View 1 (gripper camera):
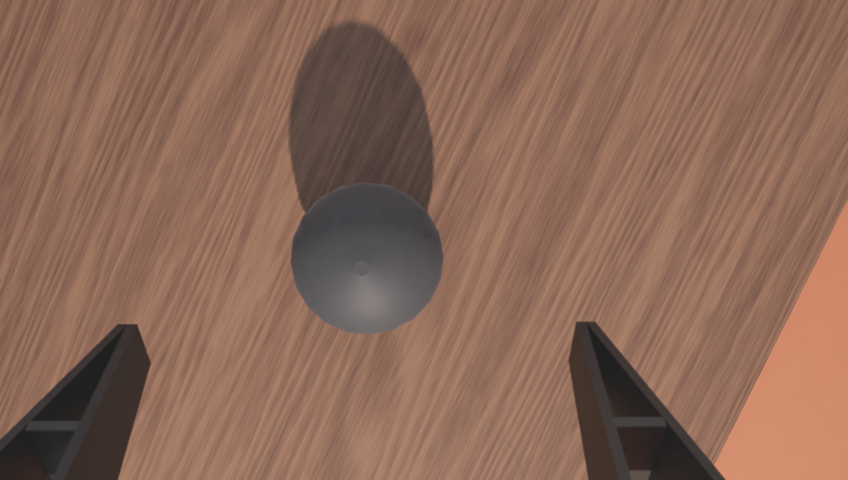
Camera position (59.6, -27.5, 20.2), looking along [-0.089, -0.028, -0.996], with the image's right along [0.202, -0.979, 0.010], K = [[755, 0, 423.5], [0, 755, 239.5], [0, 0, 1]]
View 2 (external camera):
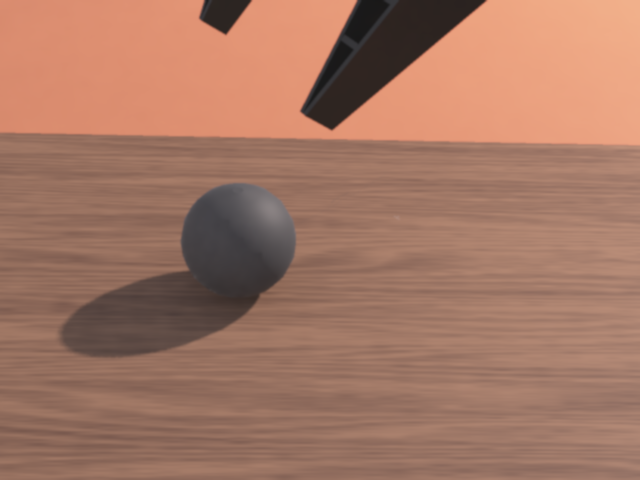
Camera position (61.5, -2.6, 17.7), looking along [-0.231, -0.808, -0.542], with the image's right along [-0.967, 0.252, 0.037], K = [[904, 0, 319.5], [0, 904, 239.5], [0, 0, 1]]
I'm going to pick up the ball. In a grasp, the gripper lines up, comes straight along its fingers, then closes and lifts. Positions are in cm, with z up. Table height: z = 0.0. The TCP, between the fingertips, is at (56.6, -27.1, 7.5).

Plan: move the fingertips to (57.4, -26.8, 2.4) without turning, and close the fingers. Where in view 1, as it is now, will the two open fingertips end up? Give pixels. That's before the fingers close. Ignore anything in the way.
(216, 257) and (524, 256)

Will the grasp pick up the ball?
Yes

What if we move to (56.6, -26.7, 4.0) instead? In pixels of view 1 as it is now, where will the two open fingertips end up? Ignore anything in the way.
(183, 303) and (521, 301)

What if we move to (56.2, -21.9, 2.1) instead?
(6, 265) and (311, 263)
